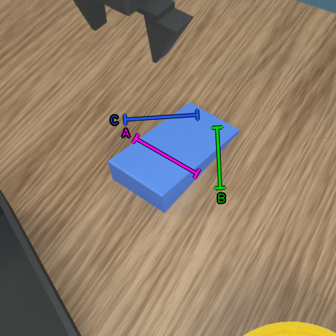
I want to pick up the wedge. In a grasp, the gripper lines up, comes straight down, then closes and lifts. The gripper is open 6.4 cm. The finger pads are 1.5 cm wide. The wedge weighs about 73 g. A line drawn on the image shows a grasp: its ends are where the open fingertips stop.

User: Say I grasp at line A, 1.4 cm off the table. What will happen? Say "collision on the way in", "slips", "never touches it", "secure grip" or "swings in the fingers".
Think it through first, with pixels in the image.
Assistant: Open fingertips: (135, 138) and (196, 173)
Way in: clear.
The fingers overlap it by 0.5 cm from their tips.
Width at the pads: 5.5 cm
Once gripped, the pads press on it head-on.
Weight: about 73 g
Center of mass: (167, 159), 0.1 cm horizontally from the middle of where it's gripped
The pads can hold that.
Answer: secure grip
